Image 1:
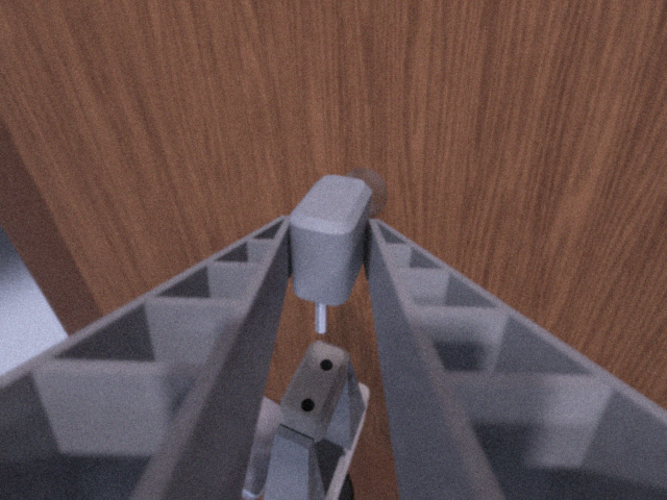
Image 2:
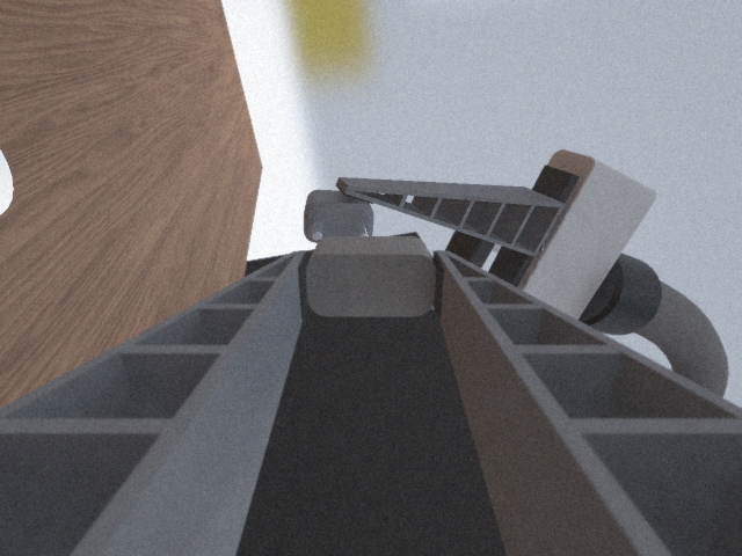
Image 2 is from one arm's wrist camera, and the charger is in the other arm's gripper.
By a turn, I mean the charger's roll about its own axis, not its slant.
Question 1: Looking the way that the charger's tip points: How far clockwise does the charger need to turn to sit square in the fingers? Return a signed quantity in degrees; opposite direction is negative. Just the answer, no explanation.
-17
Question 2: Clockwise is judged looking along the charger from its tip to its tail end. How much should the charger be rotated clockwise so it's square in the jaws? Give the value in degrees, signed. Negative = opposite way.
17
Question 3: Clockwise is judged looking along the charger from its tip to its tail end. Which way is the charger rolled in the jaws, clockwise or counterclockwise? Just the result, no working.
Counterclockwise
